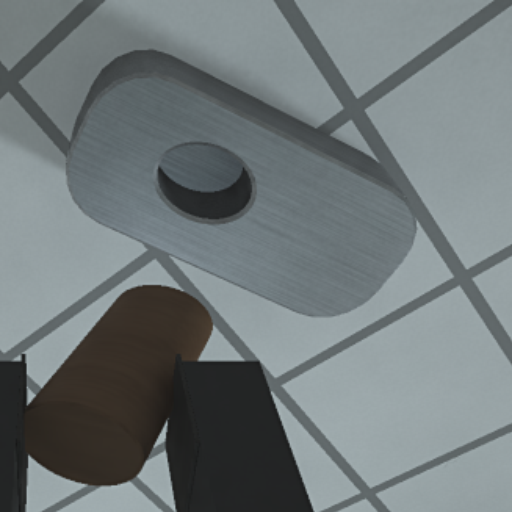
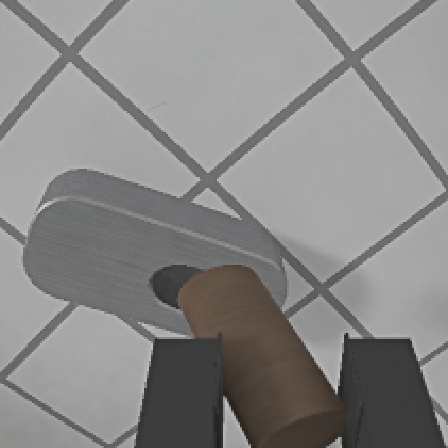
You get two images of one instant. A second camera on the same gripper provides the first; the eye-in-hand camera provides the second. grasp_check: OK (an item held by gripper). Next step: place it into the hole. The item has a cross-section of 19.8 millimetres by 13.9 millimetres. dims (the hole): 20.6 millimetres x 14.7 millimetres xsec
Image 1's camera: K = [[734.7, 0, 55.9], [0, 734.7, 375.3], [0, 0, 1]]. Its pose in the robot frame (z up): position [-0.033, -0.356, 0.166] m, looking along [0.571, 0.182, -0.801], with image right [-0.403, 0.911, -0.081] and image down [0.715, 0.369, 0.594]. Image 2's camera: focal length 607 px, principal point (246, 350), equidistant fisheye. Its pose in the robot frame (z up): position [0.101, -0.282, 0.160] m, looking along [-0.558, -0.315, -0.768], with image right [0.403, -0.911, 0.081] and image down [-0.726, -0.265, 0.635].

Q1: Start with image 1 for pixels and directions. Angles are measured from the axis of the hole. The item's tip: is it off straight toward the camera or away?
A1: Away, by 9.9°.
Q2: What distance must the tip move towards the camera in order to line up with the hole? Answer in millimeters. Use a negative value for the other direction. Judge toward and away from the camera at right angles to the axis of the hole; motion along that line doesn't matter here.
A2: +15
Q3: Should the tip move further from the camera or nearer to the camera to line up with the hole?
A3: Nearer
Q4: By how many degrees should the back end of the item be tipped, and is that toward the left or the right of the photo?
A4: 16.3°, toward the right.
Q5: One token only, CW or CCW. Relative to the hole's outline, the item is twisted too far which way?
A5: CCW
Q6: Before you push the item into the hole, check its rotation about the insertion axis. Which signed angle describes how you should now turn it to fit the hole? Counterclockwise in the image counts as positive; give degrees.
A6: -23.8°
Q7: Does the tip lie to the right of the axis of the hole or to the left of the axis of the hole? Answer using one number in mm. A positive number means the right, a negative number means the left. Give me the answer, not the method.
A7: -12
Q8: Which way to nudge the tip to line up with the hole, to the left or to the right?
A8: Right
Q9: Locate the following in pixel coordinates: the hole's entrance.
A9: (204, 184)
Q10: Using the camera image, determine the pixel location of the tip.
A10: (162, 318)
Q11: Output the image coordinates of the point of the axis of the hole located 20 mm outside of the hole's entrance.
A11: (213, 226)
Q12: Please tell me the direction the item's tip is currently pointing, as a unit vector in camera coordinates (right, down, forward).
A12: [0.38, -0.46, 0.80]
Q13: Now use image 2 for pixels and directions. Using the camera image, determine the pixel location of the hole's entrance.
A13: (186, 290)
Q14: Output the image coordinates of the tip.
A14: (218, 289)
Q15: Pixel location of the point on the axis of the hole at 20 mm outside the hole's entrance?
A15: (187, 335)
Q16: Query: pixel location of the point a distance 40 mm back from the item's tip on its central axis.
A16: (293, 417)
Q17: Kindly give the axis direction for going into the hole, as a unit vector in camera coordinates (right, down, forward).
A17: [-0.08, -0.64, 0.77]
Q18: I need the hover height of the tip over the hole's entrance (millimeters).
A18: 25 mm
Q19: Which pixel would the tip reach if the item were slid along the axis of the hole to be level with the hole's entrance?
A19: (214, 236)
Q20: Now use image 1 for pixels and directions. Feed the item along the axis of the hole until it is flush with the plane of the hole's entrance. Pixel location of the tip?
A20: (158, 257)
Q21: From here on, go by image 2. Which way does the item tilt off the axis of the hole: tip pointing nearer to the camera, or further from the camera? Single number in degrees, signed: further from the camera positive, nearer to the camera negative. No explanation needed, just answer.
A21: -5.8
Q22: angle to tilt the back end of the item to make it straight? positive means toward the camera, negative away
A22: +5.8°
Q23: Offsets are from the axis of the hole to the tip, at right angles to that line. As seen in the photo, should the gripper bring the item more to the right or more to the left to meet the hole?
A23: It should bring it more to the left.
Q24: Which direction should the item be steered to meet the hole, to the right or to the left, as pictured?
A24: It should be steered to the left.
